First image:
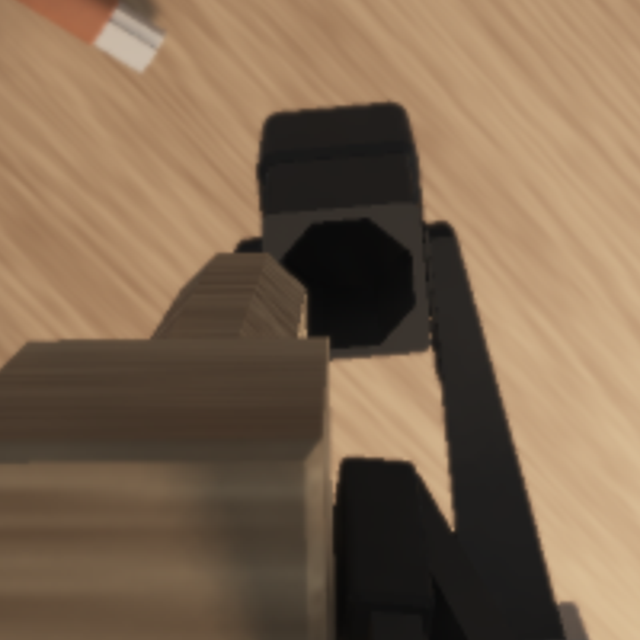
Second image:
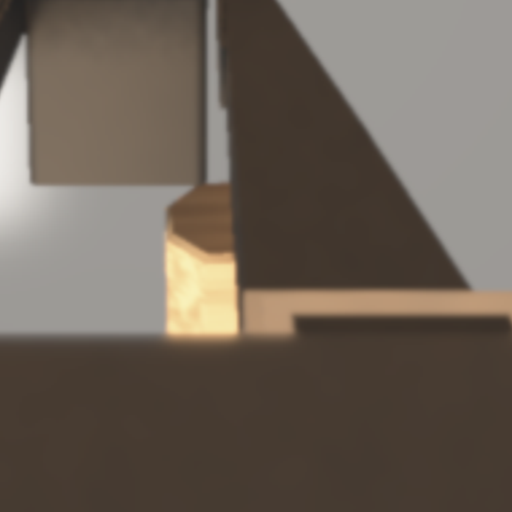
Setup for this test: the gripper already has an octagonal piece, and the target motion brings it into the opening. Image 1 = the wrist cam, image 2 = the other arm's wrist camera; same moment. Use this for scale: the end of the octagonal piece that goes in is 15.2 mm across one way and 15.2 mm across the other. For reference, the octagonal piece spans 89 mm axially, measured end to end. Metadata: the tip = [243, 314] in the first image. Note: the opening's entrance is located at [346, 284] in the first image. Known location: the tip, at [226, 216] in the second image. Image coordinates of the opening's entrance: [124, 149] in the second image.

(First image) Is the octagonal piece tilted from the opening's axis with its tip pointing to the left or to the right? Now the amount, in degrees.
right, 2°
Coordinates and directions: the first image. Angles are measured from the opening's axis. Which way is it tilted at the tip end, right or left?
right
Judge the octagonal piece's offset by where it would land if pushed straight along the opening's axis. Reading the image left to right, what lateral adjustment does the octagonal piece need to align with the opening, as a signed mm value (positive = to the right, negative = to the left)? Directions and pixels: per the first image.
+12.6 mm
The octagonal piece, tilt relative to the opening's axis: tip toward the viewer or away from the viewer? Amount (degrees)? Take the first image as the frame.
away, 11°
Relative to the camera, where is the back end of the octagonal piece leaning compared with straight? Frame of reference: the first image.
Toward the camera
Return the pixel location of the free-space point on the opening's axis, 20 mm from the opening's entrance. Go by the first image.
[350, 351]
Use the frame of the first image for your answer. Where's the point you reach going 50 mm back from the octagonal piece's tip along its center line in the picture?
[198, 439]
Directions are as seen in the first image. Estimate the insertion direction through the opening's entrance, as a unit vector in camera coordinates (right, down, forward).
[0.02, -0.18, 0.98]
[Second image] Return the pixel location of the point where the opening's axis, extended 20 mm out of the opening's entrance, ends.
[126, 298]
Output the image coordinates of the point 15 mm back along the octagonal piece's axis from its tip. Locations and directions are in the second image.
[225, 310]
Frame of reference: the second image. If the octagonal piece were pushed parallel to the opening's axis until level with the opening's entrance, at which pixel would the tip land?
[226, 145]
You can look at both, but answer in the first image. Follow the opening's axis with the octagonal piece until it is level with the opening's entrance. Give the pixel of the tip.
[247, 285]
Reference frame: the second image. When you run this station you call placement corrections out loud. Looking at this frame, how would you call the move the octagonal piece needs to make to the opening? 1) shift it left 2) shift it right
1
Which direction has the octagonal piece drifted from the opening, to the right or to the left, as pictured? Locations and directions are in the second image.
It has drifted to the right.
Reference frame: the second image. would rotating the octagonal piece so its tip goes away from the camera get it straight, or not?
yes
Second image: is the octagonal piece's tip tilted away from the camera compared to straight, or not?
no
